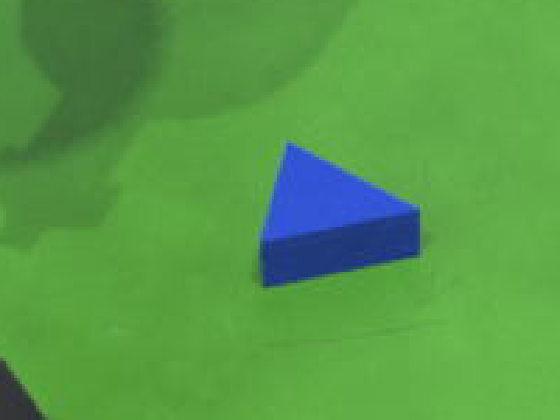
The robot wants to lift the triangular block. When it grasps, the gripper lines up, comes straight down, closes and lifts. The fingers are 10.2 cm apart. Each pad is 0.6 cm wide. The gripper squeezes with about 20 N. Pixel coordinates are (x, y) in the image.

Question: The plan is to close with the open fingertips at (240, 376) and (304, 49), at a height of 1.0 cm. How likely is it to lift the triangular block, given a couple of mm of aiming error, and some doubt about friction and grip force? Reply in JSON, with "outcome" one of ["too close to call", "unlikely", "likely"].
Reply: {"outcome": "too close to call"}
